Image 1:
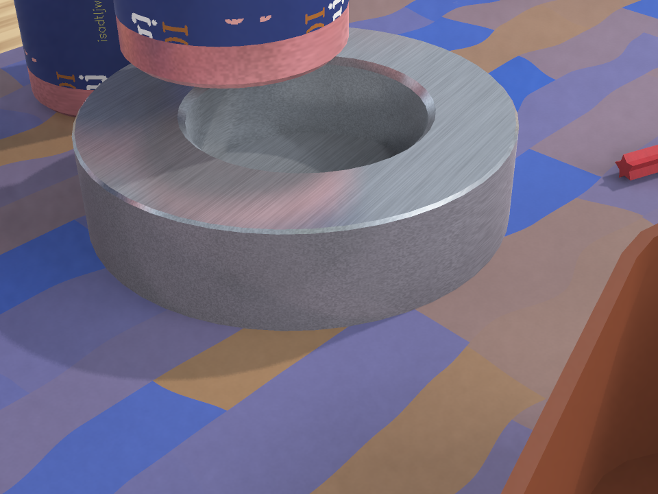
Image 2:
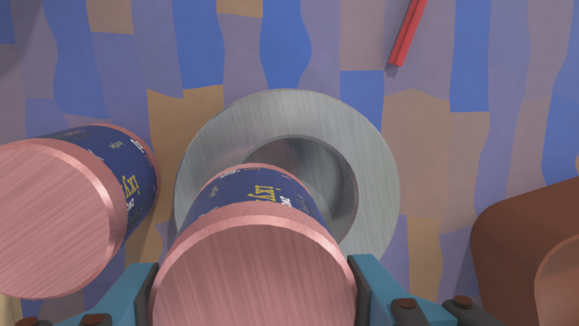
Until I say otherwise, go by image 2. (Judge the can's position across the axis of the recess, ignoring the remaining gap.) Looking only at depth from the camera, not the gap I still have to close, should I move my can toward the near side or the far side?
Toward the near side.
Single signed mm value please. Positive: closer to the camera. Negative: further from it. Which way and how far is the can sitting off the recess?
-3.5
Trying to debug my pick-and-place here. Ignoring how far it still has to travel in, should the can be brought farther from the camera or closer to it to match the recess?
Closer
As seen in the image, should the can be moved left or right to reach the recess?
Right
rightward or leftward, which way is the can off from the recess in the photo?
leftward
